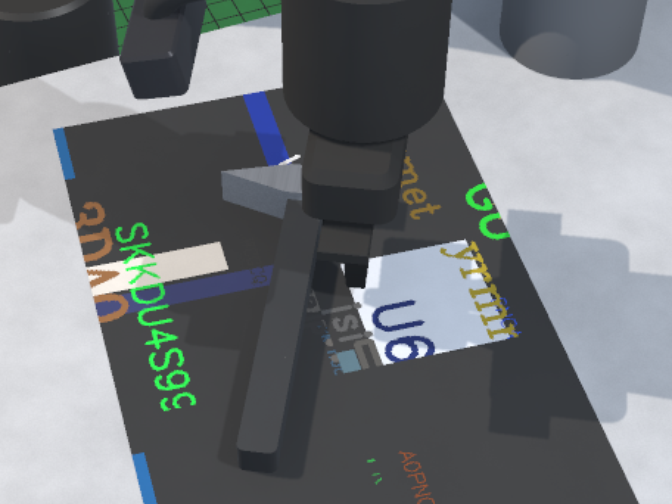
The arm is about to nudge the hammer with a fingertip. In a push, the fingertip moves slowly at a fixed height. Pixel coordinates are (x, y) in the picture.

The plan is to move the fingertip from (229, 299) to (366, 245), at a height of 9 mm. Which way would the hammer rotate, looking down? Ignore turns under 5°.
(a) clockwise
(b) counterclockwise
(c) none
b

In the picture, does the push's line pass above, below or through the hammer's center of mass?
Below it
